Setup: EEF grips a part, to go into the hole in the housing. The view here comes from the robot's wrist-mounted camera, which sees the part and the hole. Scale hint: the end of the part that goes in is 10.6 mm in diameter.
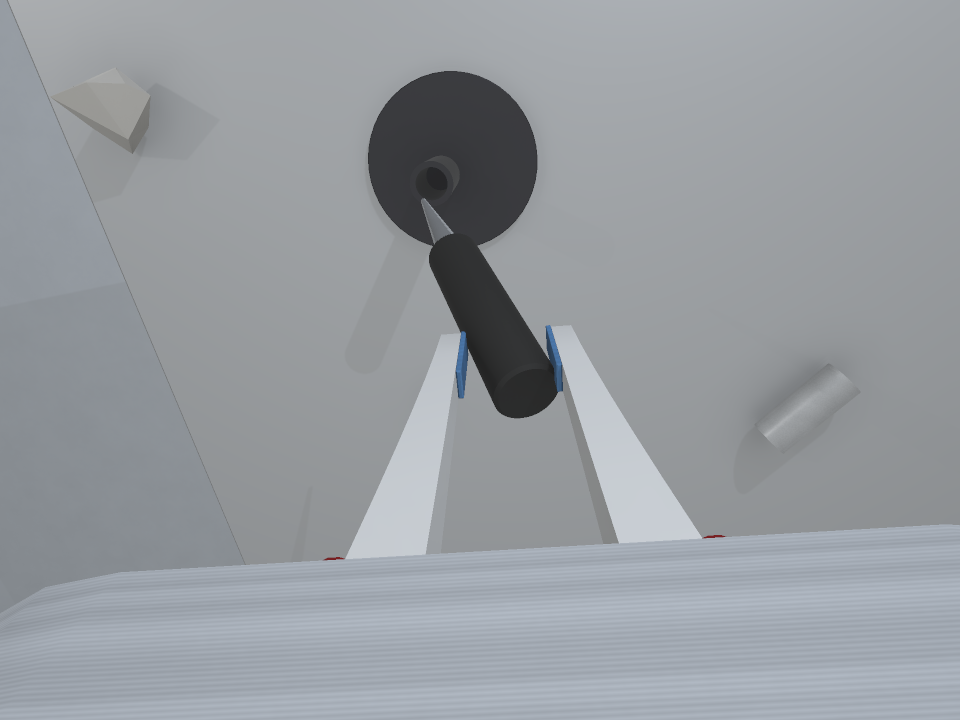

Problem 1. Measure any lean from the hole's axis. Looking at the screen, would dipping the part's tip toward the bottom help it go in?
Yes
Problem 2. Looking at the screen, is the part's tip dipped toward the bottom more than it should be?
No
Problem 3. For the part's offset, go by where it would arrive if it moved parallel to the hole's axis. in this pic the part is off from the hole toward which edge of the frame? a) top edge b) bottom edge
b
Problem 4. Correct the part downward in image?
No
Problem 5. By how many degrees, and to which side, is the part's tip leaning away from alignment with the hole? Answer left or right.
17 degrees, left
